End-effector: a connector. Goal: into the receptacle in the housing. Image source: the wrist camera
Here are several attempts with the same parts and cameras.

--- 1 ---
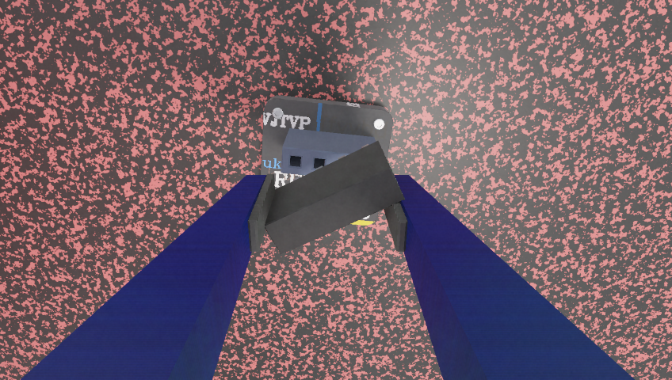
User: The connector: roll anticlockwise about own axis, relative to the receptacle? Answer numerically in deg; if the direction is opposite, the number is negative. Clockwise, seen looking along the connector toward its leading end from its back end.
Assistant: 33
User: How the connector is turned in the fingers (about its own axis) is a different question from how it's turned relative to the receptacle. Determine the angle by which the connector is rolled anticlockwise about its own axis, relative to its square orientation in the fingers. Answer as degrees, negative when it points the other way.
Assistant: 26
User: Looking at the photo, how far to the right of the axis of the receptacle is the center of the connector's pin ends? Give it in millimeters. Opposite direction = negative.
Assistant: 0.2
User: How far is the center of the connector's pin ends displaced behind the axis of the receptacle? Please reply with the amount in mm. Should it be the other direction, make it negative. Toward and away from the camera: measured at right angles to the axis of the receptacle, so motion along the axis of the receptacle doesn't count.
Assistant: -2.0
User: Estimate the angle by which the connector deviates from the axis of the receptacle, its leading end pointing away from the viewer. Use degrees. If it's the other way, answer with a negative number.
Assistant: 0
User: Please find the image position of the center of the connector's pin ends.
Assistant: (331, 165)
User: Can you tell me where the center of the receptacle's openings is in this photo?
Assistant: (331, 165)
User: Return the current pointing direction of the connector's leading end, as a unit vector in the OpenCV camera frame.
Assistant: [0.00, -0.37, 0.93]
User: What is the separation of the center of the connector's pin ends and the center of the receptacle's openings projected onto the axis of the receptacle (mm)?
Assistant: 5.8

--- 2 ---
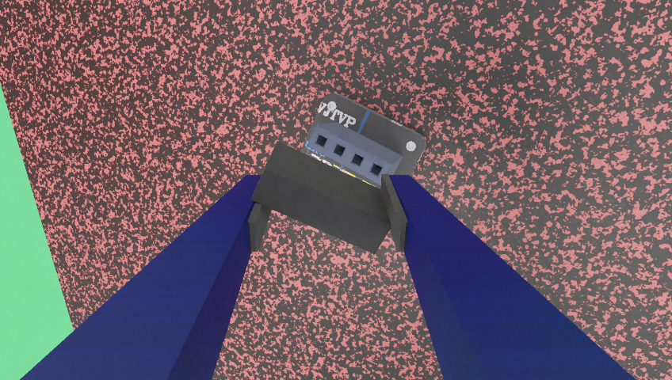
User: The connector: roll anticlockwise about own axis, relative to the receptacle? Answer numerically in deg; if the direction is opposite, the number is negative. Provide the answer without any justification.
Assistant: -3
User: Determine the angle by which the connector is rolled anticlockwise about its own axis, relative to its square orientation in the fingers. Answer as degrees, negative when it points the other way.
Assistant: -26
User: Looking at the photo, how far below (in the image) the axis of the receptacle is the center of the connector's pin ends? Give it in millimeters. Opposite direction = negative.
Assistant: 0.0
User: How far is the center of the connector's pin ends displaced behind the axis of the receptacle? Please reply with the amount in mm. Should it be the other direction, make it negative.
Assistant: 0.0
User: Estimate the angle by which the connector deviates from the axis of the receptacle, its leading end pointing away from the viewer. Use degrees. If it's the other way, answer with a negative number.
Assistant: 13
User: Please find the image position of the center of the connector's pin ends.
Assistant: (323, 165)
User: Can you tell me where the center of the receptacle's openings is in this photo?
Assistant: (347, 155)
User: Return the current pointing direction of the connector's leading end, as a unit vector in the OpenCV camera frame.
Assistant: [0.00, -0.37, 0.93]
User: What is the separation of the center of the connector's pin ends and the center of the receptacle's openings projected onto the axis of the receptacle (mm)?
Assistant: 28.4

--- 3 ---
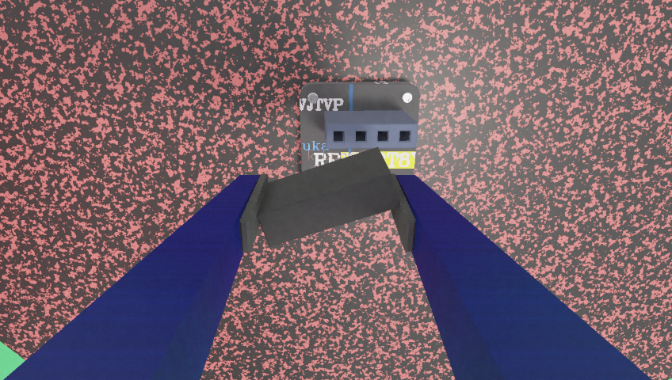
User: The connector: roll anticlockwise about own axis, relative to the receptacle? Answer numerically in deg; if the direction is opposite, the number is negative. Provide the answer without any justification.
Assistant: 19
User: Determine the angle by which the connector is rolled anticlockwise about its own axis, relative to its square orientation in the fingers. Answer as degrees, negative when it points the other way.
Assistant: 19
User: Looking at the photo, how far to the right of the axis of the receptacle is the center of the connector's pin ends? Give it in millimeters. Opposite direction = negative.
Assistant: -16.7
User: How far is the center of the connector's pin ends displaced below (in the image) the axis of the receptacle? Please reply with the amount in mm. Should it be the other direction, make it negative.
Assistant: 4.6
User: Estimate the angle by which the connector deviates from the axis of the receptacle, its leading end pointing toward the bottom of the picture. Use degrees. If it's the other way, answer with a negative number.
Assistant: 0
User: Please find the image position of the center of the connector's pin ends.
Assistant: (326, 165)
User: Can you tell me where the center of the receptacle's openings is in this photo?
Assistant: (371, 136)
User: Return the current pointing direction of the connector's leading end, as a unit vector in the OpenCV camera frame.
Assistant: [-0.01, -0.35, 0.94]
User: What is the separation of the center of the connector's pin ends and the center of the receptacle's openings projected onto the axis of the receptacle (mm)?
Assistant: 20.7

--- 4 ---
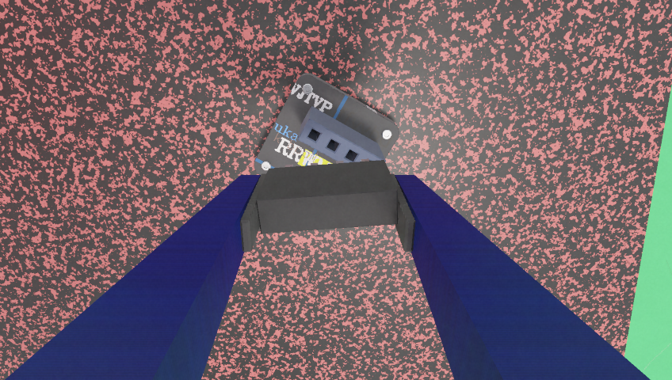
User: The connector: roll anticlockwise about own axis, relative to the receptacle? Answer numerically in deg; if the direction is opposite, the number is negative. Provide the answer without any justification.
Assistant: 34
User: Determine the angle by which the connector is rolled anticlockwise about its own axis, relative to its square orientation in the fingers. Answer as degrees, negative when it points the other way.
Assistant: 4
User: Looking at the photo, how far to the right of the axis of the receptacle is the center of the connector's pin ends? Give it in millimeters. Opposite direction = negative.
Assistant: -5.5
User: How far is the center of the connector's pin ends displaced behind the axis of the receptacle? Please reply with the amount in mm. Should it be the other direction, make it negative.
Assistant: -2.2
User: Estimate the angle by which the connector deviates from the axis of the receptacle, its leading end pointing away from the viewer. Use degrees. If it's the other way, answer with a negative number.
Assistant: 0
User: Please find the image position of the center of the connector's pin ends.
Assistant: (327, 165)
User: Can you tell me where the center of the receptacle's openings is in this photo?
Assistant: (342, 150)
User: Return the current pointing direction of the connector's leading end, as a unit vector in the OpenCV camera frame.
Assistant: [0.00, -0.36, 0.93]
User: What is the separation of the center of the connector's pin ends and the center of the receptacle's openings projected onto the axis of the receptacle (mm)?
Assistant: 23.6

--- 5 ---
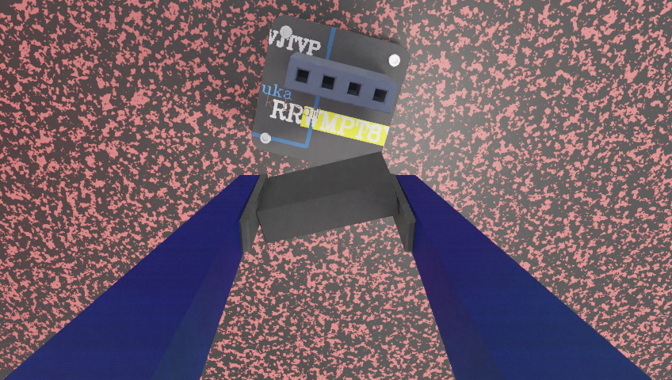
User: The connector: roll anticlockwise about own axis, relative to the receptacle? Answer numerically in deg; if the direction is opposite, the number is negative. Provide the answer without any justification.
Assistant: 28
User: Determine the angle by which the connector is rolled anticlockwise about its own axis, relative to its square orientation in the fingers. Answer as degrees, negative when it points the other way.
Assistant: 14
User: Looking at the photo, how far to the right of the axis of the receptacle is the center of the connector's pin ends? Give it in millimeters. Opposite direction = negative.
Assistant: -4.1
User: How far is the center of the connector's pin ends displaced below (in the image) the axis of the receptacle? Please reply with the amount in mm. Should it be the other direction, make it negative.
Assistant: 24.3
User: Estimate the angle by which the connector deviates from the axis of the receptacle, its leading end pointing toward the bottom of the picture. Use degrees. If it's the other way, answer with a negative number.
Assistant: 0
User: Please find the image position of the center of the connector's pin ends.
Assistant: (327, 165)
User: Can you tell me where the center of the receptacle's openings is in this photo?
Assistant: (341, 86)
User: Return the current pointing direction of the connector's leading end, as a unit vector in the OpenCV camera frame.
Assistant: [0.00, -0.37, 0.93]
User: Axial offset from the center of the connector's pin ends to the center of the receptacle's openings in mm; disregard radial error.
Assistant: Unclear from nearly end-on: roughly 0 to 10 mm. A look from the side would help.

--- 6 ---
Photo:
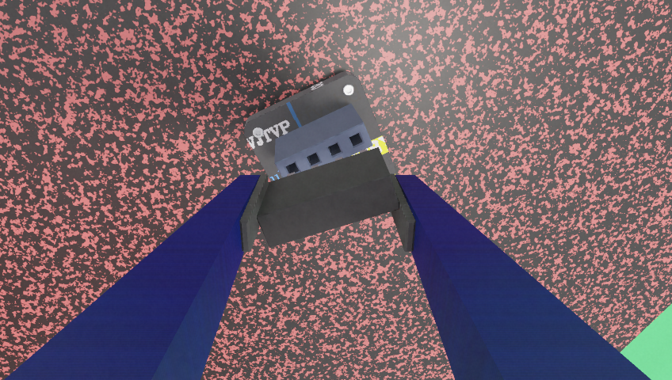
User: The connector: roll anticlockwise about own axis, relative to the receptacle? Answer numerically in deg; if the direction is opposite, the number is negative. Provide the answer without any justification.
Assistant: -6
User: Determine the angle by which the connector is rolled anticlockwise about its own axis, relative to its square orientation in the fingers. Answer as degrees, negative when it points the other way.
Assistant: 19
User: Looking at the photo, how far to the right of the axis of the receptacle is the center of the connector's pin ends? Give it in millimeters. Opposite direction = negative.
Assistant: 0.3
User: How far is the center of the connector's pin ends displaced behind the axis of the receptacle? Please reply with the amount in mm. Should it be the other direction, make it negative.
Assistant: -0.5
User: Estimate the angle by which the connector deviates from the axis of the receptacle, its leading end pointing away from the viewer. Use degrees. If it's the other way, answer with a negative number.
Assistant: 5
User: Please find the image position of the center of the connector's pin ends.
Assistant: (327, 165)
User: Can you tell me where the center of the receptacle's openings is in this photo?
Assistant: (324, 154)
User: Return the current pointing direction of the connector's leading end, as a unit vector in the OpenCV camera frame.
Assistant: [0.00, -0.37, 0.93]
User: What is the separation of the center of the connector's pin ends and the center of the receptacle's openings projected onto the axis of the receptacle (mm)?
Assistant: 10.9

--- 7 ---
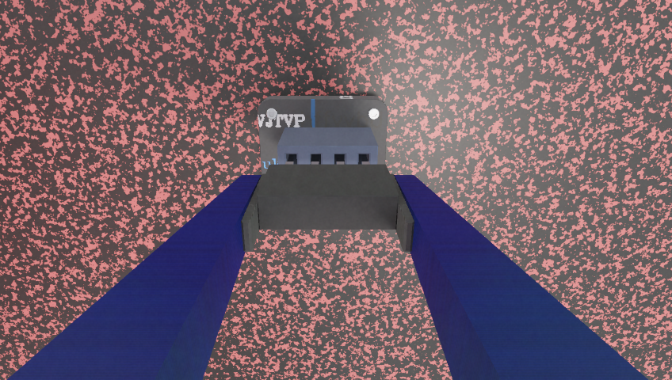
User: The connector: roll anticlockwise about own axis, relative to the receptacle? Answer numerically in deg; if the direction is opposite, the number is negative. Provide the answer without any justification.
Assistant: 0
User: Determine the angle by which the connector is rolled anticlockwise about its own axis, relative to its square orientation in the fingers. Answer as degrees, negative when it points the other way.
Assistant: 0
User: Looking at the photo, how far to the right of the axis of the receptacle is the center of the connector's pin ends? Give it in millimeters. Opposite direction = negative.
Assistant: 0.0
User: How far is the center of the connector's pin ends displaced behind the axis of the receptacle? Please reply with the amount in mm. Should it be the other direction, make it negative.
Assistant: 0.0
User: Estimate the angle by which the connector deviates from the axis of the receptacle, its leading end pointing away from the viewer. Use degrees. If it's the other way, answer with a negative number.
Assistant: 0
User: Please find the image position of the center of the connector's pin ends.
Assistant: (327, 165)
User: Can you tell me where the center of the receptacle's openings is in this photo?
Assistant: (327, 159)
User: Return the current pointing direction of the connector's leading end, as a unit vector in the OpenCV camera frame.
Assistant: [0.00, -0.37, 0.93]
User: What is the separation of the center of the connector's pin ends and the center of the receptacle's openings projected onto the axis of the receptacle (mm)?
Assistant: 6.1

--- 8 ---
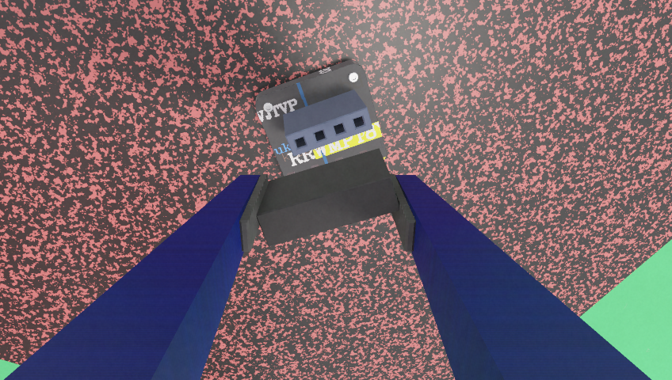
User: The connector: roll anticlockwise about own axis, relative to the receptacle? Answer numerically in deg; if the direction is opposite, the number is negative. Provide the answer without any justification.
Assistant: -1
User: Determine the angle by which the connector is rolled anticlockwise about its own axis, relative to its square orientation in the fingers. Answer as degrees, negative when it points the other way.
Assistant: 17
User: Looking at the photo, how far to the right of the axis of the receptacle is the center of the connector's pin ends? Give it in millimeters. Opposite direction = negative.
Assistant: -4.3
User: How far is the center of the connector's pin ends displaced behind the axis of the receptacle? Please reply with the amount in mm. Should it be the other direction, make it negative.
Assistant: -2.3
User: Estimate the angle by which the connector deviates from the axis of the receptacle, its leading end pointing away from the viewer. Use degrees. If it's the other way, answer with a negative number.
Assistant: 8
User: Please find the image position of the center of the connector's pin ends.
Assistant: (327, 165)
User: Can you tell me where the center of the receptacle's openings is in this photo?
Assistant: (329, 132)
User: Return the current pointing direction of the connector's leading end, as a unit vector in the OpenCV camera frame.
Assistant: [0.00, -0.37, 0.93]
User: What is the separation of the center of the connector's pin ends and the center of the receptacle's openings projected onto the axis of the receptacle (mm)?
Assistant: 32.0
